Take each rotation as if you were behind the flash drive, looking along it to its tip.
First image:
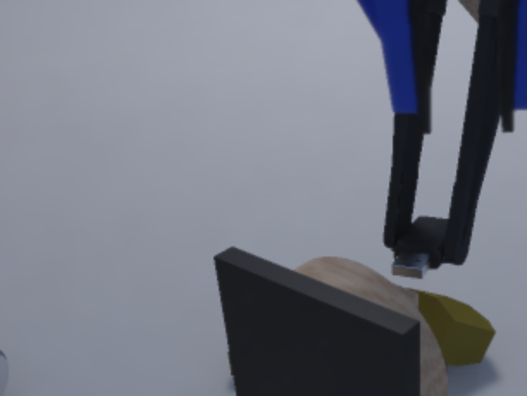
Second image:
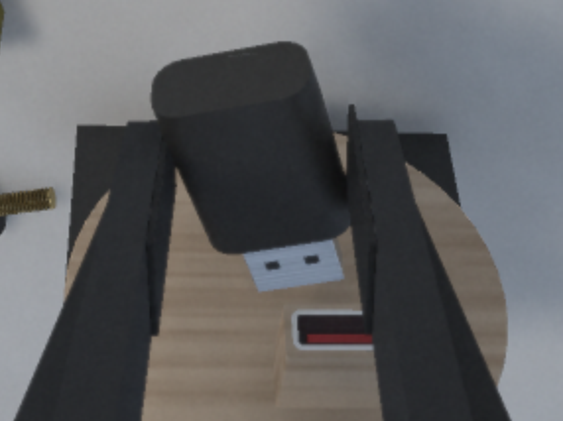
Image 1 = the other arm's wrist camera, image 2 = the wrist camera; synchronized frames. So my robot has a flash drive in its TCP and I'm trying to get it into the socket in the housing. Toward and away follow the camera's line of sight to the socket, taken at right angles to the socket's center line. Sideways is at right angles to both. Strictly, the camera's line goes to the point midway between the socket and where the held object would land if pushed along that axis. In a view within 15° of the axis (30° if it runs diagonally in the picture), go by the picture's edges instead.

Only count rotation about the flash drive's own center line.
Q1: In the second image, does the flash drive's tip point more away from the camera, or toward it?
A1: Away
